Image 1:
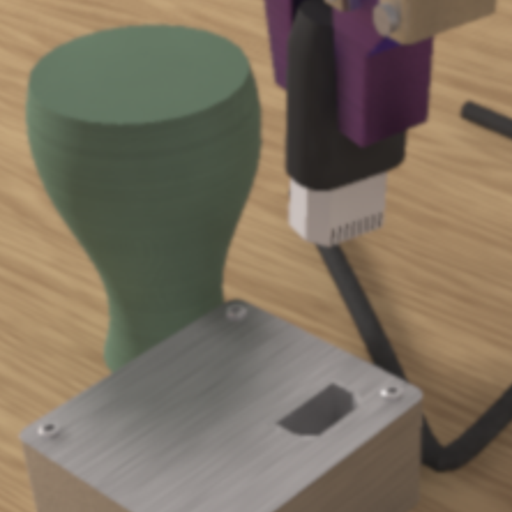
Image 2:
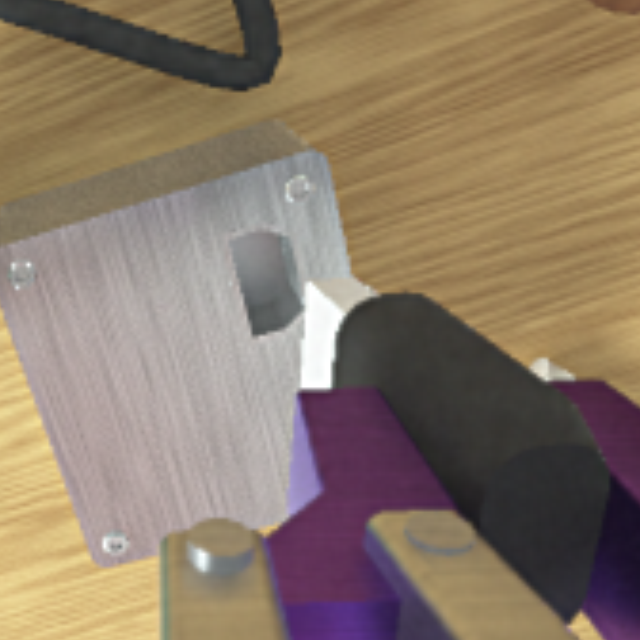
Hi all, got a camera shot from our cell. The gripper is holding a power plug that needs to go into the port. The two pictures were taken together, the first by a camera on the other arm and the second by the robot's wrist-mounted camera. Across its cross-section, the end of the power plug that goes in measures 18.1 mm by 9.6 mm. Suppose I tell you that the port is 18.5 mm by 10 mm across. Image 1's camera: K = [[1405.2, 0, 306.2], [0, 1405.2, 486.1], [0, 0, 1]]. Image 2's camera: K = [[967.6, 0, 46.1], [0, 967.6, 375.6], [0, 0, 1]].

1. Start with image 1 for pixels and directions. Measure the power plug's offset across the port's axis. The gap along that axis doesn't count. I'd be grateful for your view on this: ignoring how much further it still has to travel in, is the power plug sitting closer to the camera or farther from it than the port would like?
farther
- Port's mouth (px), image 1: [321, 412]

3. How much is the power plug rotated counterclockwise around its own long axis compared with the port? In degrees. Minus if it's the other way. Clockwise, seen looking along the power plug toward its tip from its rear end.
-16

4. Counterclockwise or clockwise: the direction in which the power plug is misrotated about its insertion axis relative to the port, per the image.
clockwise
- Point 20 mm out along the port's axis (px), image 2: [295, 323]
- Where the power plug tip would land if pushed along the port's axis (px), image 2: [270, 246]
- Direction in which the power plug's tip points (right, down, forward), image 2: [-0.07, -0.39, 0.92]
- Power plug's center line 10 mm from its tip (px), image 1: [344, 181]
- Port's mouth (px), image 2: [269, 281]
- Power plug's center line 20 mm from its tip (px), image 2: [406, 414]
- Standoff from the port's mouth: 44.0 mm
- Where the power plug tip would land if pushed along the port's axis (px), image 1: [345, 402]
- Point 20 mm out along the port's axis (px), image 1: [319, 335]
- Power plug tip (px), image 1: [342, 224]
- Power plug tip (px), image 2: [340, 346]
